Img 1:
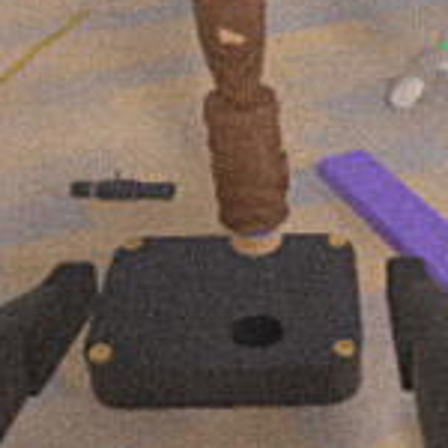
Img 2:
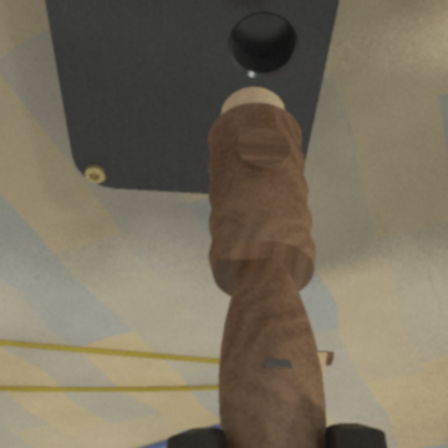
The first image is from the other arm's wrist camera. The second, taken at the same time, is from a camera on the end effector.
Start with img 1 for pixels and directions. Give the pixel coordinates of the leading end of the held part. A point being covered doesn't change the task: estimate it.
(257, 241)
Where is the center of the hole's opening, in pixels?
(256, 329)
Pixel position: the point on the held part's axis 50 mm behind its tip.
(234, 53)
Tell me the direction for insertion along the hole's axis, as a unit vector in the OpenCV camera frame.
[0.01, 0.81, 0.58]
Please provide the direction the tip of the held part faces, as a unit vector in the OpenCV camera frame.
[0.05, 0.80, 0.60]
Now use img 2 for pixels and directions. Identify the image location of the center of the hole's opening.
(263, 46)
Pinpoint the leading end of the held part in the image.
(253, 113)
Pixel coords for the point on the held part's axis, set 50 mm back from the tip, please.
(267, 327)
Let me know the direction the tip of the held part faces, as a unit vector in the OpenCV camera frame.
[-0.05, -0.83, 0.55]
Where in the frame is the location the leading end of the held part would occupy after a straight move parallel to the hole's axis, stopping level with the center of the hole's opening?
(250, 39)
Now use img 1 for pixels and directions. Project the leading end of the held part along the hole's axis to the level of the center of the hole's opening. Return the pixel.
(262, 321)
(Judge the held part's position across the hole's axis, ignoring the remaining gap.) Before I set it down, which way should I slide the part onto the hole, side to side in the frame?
Left
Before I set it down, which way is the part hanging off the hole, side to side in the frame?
Right
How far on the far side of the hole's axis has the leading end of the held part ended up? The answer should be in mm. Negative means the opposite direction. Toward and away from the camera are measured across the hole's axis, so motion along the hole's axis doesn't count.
3
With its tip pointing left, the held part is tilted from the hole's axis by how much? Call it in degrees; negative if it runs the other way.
-2
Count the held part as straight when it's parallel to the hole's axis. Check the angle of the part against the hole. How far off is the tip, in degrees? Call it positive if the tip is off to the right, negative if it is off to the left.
+2°
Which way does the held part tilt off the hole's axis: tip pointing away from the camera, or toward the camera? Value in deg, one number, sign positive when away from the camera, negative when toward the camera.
1
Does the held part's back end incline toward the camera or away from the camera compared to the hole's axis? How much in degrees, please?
toward, 1°
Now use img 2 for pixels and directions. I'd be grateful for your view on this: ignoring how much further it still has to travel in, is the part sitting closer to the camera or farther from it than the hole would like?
closer
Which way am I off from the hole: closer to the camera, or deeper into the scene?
Closer to the camera.
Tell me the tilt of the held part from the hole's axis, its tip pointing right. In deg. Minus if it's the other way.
-1
